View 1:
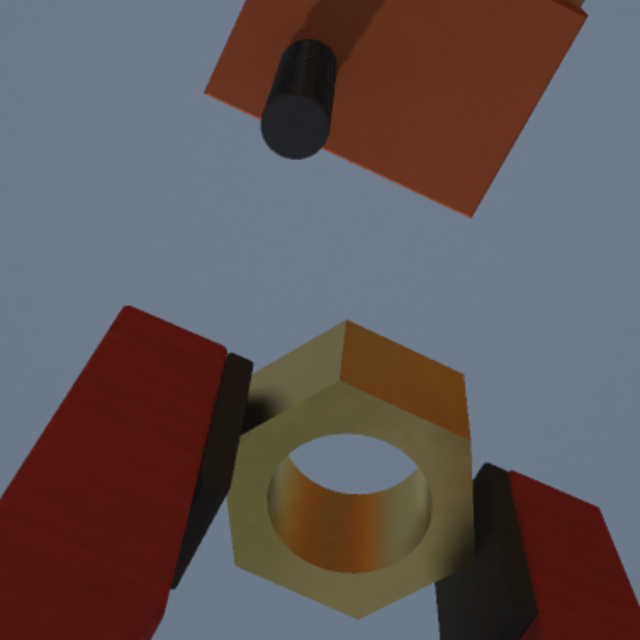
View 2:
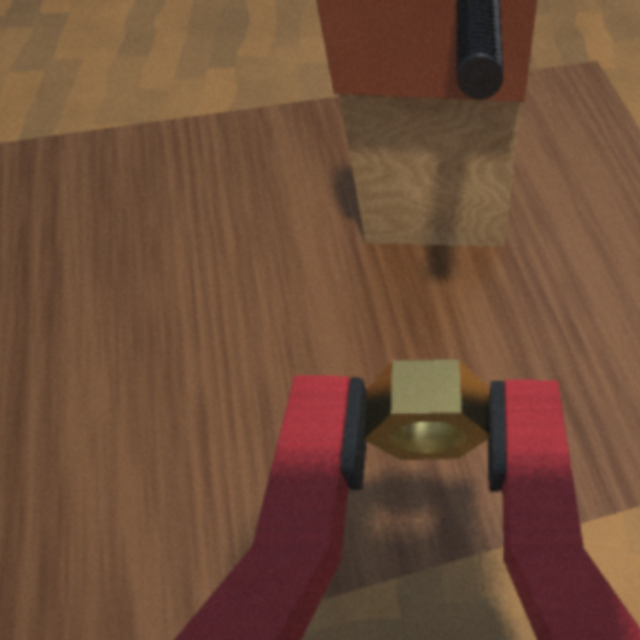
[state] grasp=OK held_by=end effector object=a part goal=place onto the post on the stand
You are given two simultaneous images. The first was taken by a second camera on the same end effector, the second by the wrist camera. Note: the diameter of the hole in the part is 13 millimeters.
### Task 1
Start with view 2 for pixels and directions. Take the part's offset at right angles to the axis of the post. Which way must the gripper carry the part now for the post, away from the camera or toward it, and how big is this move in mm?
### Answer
Toward the camera, 4 mm.
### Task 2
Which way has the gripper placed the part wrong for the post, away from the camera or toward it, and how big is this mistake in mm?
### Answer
Away from the camera, 4 mm.
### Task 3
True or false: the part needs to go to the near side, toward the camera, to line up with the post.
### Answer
True
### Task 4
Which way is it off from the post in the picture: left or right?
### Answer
Left
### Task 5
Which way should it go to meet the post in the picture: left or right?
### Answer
Right
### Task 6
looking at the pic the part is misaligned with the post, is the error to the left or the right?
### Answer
to the left
